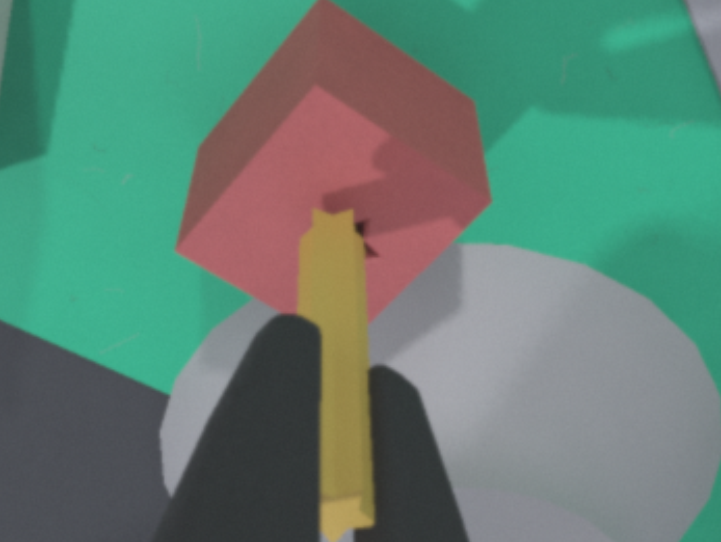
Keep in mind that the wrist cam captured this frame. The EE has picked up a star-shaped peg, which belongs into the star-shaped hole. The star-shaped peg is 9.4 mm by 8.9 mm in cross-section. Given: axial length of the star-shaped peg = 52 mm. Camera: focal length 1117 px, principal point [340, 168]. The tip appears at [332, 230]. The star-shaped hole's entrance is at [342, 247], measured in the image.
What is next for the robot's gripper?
Shift the star-shaped peg 1.5 mm right and 5.1 mm farther from the camera. Then guide it straight in.
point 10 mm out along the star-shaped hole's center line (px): [341, 289]
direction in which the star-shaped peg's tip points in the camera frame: [-0.01, -0.54, 0.84]
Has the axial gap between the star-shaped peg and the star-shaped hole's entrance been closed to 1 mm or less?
no
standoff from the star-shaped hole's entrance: 2.7 mm
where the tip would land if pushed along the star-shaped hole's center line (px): [332, 219]
